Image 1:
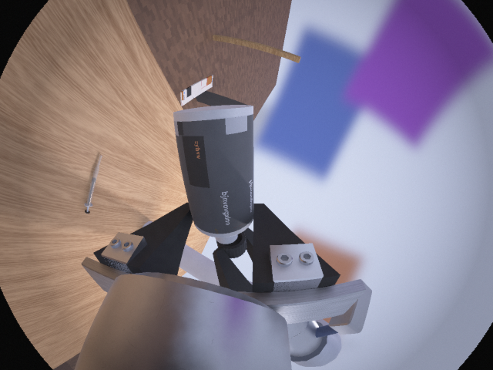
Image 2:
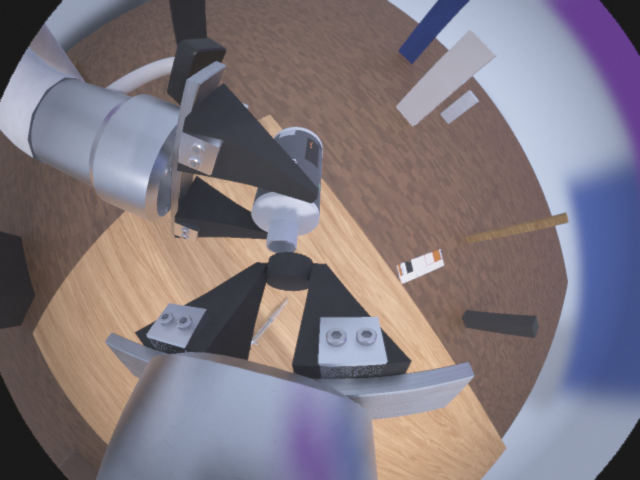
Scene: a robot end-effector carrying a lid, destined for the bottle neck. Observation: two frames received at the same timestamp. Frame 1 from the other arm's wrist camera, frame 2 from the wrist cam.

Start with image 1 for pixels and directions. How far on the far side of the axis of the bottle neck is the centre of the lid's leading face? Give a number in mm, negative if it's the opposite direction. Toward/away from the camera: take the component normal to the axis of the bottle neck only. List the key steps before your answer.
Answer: Image 1: leading end at [230, 237], bottle neck at [226, 235]
Image 2: leading end at [290, 262], bottle neck at [281, 247]
Let g be the gap along the axis, d the offset away from image 1's camera, and s the offset to the right in image 1
s ≈ 3.2 mm
In image 1 it looks 1.8 mm out along the axis: 0.7 g - 0.71 d + 0.01 s = 1.8
In image 2 it looks 7.2 mm out along the axis: 0.89 g + 0.25 d - 0.38 s = 7.2
Solving: g = 8.0 mm, d = 5.4 mm
So: 5.4

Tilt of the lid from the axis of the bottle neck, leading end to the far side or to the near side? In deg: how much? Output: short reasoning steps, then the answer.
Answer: Leading end at [230, 237]
10 mm back along its center line: [232, 245]
If it were straight, that would be at [231, 245]
The difference has a component of 0.0 px to the far side
At about 0.87 px/mm, that's 0.0 / 0.87 = 0.0 mm
Its back end leans asin(0.0 / 10) = 0° that way
So: 0°
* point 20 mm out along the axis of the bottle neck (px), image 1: [229, 252]
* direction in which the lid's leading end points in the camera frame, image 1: [-0.02, -0.88, -0.48]
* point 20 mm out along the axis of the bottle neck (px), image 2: [277, 281]
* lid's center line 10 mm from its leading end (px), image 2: [289, 279]
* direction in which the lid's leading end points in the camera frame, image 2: [-0.02, -0.85, 0.53]
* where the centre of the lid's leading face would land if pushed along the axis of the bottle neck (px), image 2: [291, 249]
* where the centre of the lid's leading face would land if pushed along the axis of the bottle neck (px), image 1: [229, 230]
